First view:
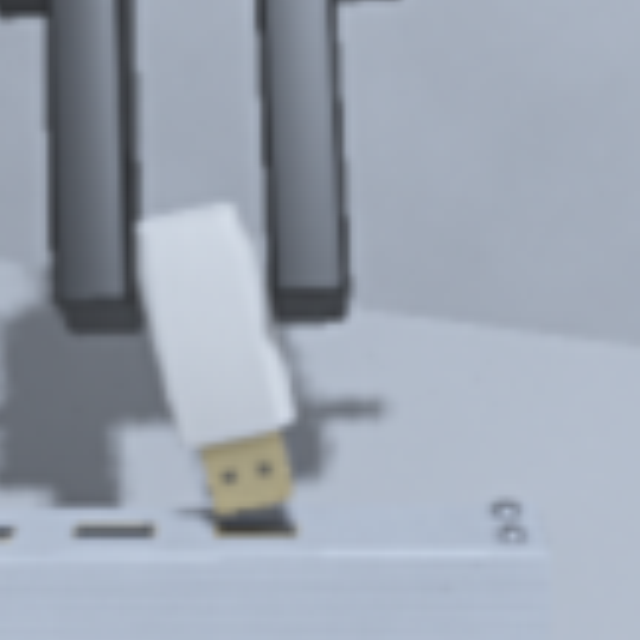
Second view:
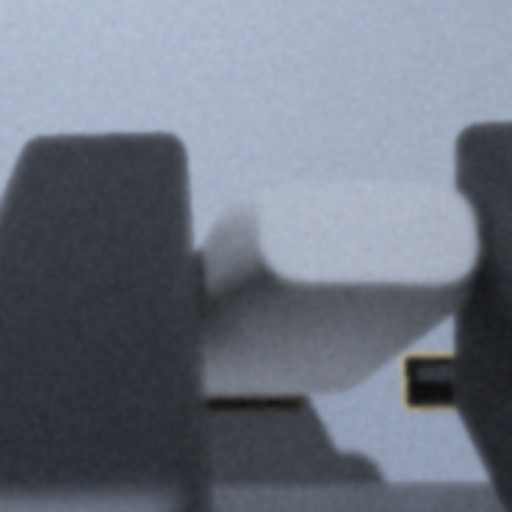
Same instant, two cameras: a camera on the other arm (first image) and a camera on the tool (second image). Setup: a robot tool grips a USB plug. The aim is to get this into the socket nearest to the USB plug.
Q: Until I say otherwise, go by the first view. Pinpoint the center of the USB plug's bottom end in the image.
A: (255, 501)
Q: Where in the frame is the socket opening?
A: (256, 530)
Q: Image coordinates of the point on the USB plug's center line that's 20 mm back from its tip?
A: (225, 378)
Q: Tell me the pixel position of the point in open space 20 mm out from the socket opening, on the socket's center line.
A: (252, 404)
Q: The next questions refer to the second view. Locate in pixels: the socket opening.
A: (233, 383)
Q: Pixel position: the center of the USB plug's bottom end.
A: (233, 373)
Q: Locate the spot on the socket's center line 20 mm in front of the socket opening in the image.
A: (233, 337)
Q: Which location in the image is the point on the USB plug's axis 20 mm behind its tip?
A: (282, 321)
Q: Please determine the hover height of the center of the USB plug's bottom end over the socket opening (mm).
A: 4.6
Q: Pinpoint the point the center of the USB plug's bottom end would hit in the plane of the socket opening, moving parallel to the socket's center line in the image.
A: (233, 383)
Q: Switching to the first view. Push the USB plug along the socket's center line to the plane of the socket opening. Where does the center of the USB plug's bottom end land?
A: (256, 530)
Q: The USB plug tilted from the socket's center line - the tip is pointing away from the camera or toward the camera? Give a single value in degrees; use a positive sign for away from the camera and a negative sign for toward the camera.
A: 0
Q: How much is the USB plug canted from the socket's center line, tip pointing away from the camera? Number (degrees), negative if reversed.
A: 0
